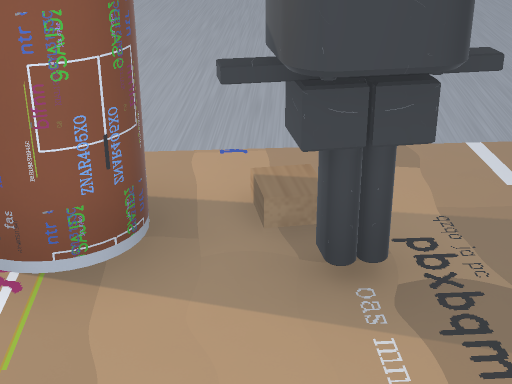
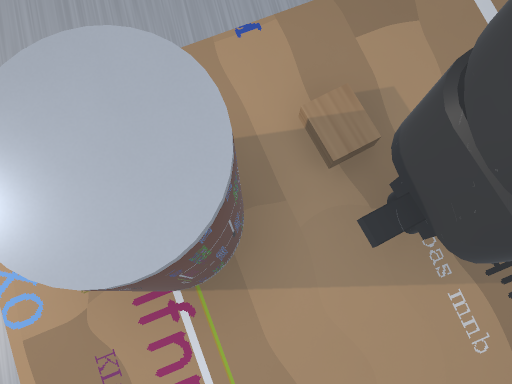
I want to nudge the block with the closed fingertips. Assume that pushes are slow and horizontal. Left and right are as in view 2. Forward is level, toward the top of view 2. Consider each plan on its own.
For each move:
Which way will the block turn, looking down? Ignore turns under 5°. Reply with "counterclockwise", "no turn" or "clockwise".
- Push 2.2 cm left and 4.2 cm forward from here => counterclockwise
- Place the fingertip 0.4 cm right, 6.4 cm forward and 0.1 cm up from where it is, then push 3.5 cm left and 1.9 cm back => no turn
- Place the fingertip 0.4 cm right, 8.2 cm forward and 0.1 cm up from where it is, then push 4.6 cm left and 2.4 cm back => counterclockwise
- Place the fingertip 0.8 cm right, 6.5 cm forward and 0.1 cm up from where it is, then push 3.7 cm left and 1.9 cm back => no turn
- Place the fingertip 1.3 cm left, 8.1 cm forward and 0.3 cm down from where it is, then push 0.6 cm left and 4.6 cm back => clockwise
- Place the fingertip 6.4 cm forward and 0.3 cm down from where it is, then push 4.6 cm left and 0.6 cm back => counterclockwise
